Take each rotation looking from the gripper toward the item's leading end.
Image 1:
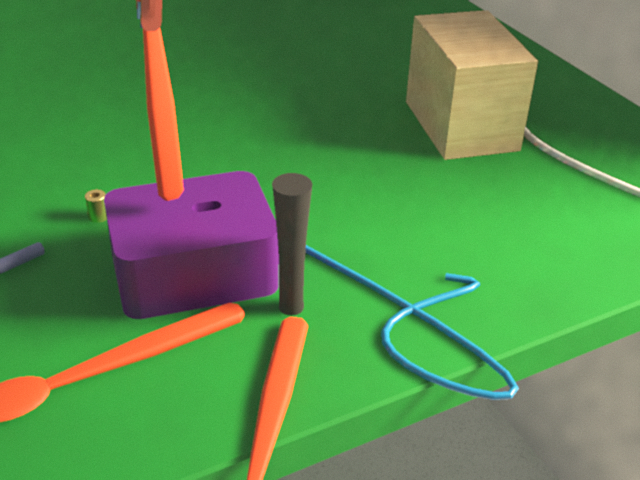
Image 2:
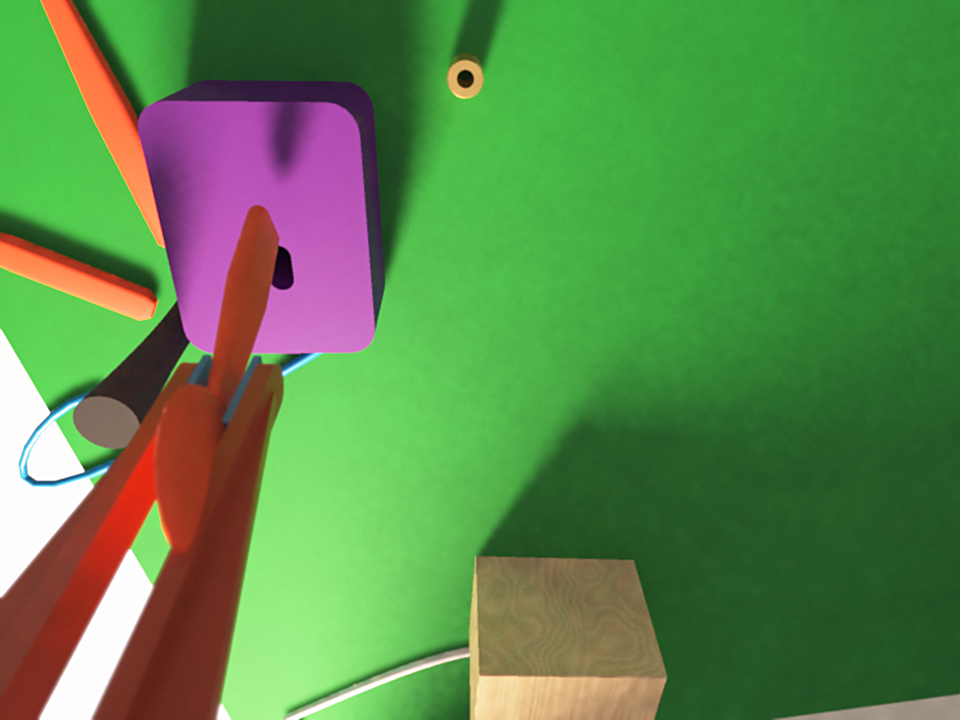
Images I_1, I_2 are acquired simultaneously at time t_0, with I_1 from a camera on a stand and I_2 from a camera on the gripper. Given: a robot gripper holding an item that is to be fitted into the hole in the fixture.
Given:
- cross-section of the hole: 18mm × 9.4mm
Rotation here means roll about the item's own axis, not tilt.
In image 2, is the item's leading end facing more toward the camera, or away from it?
Away
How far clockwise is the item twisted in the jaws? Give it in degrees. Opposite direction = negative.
-14
